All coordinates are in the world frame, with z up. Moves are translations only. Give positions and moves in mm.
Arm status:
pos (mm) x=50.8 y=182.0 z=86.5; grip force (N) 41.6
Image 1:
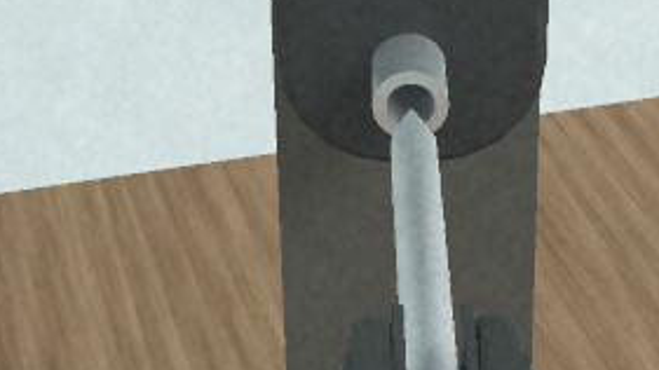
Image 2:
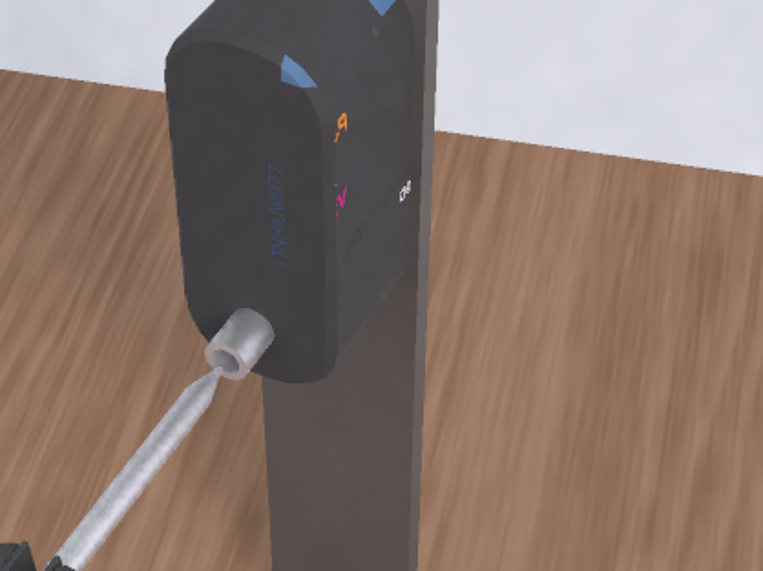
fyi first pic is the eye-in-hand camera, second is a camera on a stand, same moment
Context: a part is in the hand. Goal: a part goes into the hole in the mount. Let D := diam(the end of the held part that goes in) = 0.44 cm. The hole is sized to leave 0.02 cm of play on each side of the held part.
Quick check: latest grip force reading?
41.6 N
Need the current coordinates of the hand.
x=50.8 y=182.0 z=86.5
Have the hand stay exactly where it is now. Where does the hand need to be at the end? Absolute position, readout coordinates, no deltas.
x=50.8 y=182.0 z=86.5
